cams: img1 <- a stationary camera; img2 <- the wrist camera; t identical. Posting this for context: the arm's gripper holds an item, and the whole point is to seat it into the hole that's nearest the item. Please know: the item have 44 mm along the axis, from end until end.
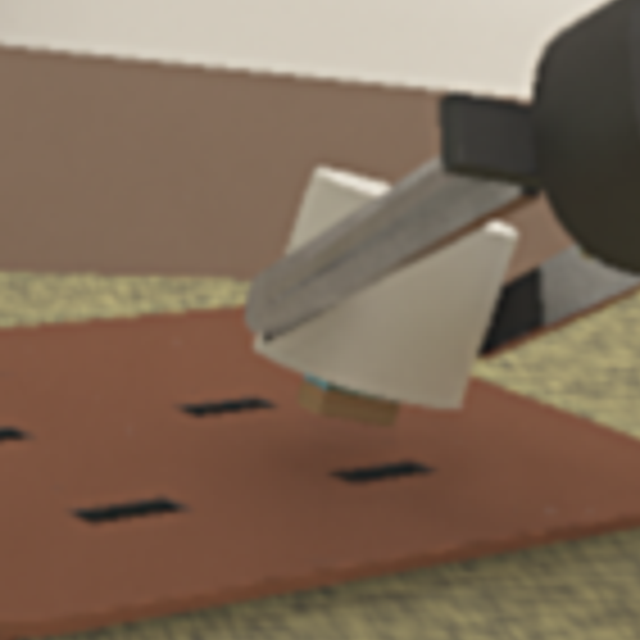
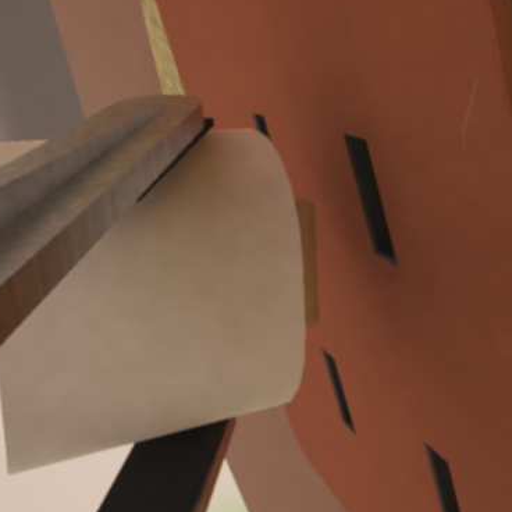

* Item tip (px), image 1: [344, 415]
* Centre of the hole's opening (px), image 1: [383, 472]
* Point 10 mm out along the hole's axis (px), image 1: [388, 423]
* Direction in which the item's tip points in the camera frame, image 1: [-0.32, 0.95, -0.03]
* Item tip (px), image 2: [308, 257]
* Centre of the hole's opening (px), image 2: [370, 199]
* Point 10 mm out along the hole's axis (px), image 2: [312, 221]
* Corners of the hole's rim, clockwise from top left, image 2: [345, 136], [365, 141], [395, 263], [375, 252]
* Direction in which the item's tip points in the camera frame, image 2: [0.84, -0.09, 0.53]
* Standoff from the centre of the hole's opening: 0.0109 m
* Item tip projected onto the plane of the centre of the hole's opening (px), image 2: [367, 234]
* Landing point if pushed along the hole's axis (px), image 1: [338, 469]

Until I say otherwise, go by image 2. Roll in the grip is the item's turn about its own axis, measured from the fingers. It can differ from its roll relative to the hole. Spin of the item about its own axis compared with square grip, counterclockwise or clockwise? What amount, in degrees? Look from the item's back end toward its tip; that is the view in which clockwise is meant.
Counterclockwise, 10°

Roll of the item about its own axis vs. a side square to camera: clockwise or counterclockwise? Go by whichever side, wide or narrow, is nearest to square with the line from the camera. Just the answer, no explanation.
Clockwise

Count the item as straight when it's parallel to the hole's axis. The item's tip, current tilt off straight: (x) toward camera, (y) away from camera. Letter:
y

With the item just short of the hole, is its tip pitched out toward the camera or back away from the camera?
Back away from the camera

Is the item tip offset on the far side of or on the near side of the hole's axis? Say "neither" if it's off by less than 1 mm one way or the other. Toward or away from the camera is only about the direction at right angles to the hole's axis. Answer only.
Far side

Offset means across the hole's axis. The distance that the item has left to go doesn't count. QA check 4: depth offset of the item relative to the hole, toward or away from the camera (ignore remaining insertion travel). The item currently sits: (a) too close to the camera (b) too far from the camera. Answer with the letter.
b

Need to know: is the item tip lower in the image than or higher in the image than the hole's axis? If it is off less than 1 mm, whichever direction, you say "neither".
Lower

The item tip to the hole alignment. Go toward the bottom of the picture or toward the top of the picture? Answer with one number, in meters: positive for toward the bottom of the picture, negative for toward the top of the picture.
-0.0050

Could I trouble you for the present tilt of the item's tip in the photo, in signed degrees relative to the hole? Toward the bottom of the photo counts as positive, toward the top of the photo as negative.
+12°

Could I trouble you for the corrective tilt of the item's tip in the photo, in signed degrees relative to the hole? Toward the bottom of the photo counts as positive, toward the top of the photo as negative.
-12°
